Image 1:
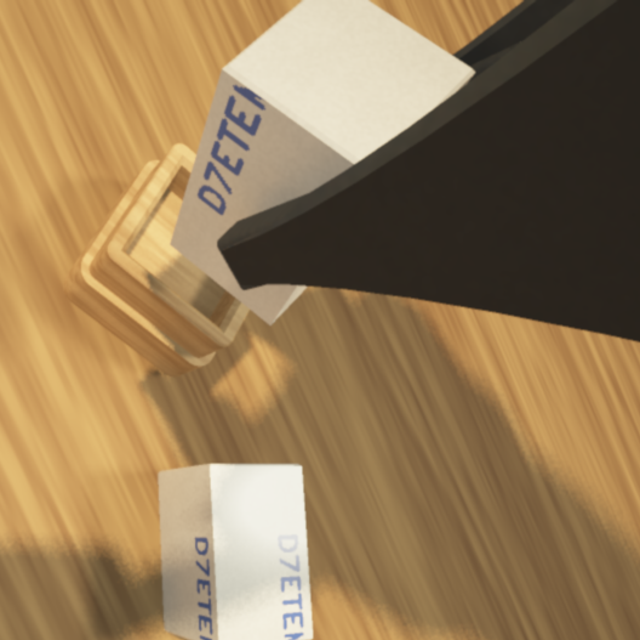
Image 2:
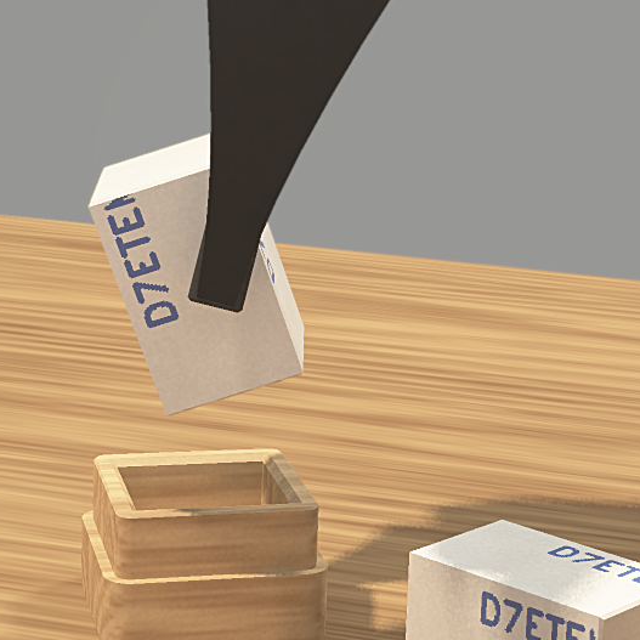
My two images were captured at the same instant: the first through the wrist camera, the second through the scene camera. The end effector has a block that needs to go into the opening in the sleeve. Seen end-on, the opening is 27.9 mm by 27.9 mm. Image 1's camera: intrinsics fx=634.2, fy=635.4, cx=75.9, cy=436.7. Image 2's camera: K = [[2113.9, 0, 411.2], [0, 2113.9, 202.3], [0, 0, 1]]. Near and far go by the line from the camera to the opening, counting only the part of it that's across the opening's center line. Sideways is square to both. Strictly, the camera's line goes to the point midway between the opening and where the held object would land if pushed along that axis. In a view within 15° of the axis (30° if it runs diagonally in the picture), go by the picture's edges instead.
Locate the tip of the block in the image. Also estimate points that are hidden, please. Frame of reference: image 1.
[258, 246]
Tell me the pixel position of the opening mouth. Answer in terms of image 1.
[203, 243]
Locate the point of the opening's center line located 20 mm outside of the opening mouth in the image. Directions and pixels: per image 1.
[255, 203]
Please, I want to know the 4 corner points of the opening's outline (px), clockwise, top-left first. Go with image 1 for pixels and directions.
[184, 162], [271, 237], [222, 326], [127, 250]
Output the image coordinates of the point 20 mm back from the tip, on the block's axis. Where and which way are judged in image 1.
[296, 173]
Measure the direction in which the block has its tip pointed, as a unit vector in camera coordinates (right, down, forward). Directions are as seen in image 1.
[-0.04, 0.31, 0.95]
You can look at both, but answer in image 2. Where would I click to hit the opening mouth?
[203, 480]
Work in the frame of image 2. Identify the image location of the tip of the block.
[238, 372]
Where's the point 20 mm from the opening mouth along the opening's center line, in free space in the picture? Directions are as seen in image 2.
[206, 374]
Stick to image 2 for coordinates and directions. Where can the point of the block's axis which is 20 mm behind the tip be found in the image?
[201, 269]
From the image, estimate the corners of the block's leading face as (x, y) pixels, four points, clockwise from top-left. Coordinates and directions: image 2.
[179, 369], [302, 330], [301, 374], [170, 416]
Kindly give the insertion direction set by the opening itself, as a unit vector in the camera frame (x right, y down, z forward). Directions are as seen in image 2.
[-0.04, 0.98, 0.18]
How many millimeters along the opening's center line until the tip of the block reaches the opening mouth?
23 mm
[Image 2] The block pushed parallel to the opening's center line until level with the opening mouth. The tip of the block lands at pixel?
[234, 496]
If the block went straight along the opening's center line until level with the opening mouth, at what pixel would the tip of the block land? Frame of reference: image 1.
[196, 286]
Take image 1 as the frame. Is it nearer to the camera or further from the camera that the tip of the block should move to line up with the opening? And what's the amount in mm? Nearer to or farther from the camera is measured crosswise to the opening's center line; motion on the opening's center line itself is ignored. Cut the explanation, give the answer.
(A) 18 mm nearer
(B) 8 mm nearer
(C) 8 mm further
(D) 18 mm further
C
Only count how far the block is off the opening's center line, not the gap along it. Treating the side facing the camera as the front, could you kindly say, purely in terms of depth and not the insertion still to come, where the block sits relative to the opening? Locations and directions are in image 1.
In front of it
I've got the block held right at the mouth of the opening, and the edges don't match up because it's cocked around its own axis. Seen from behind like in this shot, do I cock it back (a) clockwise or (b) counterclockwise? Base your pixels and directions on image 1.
b
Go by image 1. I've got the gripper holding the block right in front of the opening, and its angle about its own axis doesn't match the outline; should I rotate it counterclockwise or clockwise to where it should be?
Rotate it 13.7° counterclockwise.
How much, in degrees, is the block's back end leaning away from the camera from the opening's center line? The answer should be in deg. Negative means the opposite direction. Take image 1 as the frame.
-7.4
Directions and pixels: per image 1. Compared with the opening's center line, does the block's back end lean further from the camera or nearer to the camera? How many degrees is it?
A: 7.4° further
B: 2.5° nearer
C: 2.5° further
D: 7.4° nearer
D
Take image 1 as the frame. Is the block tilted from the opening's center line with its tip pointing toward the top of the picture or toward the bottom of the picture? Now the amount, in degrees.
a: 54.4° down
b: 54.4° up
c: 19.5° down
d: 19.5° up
c
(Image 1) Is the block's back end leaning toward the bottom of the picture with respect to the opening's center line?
No
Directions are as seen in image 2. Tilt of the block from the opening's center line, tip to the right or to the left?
Right
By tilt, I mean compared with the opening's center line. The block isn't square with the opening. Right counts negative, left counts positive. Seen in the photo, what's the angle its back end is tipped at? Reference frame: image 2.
20.5°
